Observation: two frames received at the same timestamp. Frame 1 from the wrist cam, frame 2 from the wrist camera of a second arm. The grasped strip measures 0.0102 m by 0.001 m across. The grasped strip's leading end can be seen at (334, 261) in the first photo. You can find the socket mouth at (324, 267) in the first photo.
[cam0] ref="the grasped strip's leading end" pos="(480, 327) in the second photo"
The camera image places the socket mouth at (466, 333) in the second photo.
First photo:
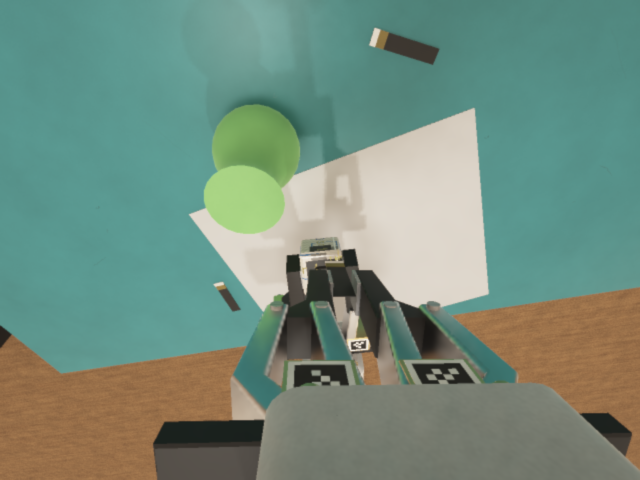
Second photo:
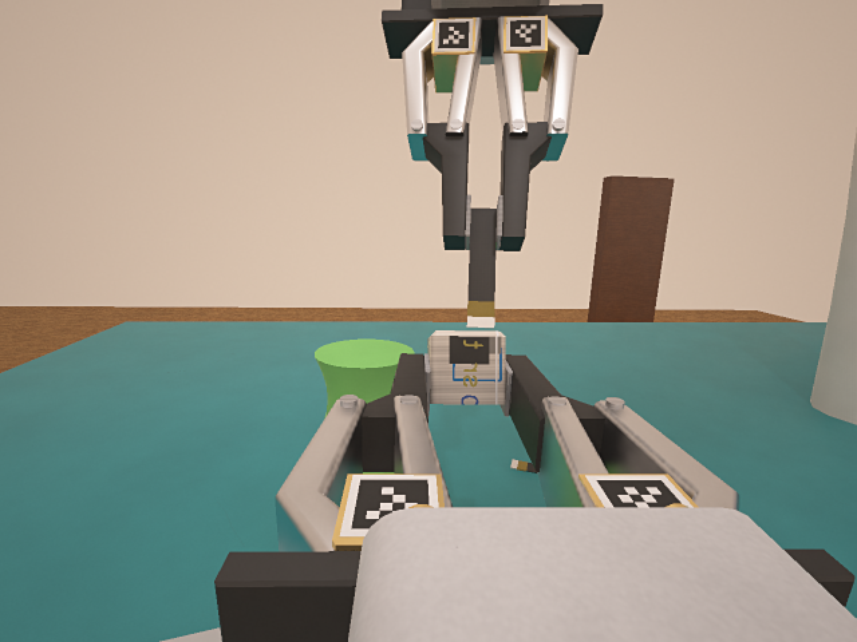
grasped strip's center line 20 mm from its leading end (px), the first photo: (337, 273)
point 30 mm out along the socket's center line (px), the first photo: (326, 292)
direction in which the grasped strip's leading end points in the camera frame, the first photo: [-0.05, -0.25, 0.97]
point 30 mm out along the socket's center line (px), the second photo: (467, 252)
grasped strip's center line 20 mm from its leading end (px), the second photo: (481, 276)
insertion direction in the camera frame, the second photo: [-0.01, 1.00, -0.09]
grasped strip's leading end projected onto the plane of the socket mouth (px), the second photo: (480, 334)
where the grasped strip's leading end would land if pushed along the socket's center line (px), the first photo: (333, 259)

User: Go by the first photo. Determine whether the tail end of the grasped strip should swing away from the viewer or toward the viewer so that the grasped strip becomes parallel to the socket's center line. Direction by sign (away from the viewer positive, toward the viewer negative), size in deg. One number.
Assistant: 6

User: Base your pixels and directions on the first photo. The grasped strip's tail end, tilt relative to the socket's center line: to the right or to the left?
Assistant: right

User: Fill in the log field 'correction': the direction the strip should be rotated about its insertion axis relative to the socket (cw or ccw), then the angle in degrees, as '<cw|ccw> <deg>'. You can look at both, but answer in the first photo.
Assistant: ccw 7

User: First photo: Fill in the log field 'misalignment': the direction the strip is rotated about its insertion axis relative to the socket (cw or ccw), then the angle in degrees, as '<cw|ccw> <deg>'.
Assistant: cw 7

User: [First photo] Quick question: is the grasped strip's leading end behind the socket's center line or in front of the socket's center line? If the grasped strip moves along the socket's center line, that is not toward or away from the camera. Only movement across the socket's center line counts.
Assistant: in front

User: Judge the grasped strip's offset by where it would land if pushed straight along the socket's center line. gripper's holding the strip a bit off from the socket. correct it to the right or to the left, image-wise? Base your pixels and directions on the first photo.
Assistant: to the left

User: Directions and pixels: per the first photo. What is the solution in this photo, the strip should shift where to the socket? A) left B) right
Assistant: A

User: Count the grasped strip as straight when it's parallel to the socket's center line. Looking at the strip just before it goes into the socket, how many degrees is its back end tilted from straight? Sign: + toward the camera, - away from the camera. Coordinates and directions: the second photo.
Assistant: -6°

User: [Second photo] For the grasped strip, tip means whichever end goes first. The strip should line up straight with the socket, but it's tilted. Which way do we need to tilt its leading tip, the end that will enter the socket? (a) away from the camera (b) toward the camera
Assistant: a
